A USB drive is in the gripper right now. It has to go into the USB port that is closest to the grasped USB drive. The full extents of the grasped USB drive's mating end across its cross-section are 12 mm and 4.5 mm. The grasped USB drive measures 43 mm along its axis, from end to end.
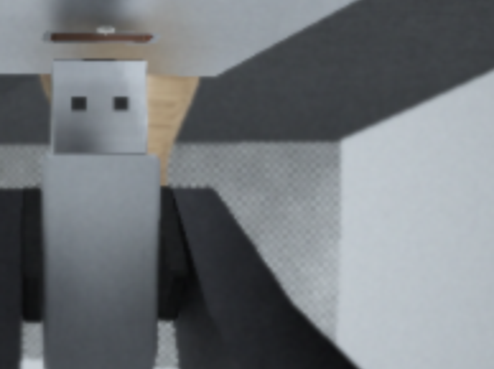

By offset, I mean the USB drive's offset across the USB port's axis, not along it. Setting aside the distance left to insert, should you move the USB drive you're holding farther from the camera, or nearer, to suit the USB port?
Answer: Nearer
